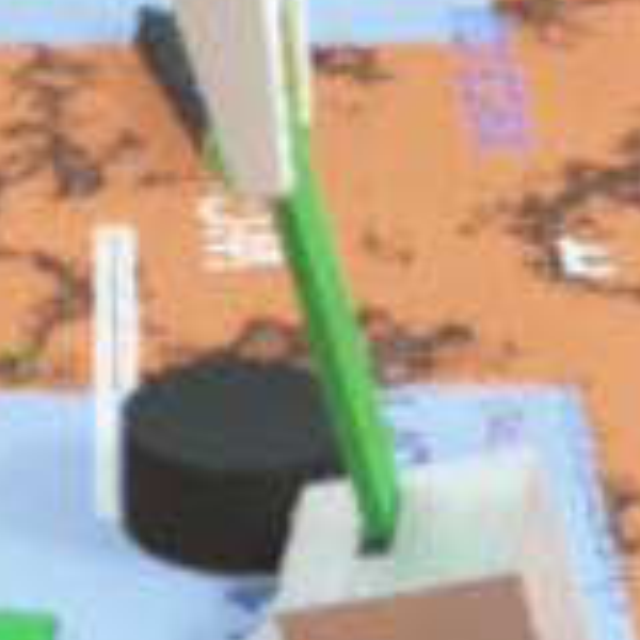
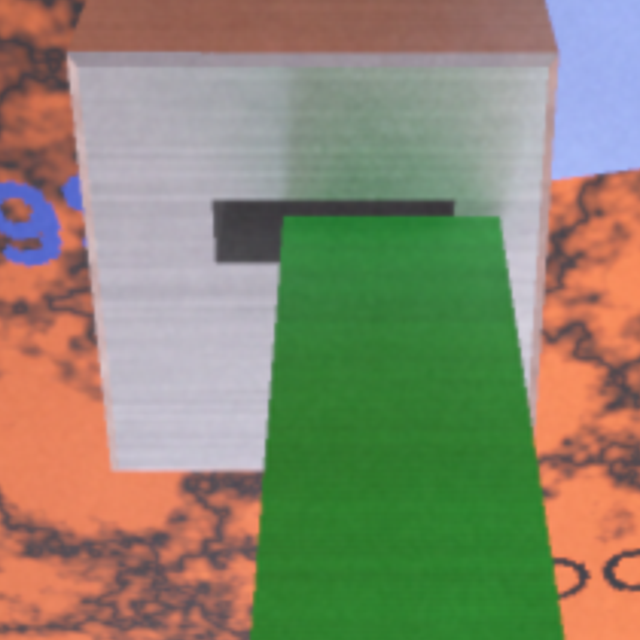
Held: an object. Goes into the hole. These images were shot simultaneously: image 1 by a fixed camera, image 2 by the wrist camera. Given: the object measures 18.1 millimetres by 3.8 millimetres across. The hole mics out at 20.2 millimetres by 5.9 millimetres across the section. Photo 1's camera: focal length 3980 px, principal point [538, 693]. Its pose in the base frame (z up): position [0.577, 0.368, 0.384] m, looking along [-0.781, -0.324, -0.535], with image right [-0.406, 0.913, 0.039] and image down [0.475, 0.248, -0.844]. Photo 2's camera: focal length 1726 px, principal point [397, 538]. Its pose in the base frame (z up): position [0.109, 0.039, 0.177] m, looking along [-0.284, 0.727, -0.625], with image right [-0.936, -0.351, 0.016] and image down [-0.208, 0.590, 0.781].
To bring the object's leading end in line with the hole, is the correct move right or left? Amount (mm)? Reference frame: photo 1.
left, 1 mm

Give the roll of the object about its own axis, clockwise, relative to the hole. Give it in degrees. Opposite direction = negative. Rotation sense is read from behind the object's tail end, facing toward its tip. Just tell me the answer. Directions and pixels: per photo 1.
0

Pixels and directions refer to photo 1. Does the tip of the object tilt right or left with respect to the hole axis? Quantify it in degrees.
0 degrees

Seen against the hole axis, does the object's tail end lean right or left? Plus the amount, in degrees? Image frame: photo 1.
0 degrees

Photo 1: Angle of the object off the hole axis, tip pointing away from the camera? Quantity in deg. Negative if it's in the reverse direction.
0

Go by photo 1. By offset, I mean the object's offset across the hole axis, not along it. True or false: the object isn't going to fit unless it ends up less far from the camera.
True

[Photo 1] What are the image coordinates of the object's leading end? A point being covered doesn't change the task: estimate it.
[383, 508]

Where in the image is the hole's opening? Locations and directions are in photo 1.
[378, 525]

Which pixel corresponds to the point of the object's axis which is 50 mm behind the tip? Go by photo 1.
[303, 231]

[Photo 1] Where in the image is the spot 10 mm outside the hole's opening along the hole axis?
[363, 471]

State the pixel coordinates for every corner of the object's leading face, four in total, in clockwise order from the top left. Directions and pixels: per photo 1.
[378, 483], [400, 479], [389, 535], [366, 538]

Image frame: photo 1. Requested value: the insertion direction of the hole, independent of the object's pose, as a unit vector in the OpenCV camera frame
[0.23, 0.83, 0.50]

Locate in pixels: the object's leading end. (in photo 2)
[391, 236]

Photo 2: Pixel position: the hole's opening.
[334, 231]

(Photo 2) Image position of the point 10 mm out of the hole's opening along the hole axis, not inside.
[332, 287]

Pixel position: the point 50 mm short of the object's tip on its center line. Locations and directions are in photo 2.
[405, 600]

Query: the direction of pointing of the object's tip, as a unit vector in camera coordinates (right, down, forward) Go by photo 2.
[-0.02, -0.59, 0.81]

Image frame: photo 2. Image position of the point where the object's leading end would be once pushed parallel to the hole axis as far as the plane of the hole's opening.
[391, 235]

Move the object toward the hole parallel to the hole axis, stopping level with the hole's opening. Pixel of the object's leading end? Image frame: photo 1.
[384, 509]
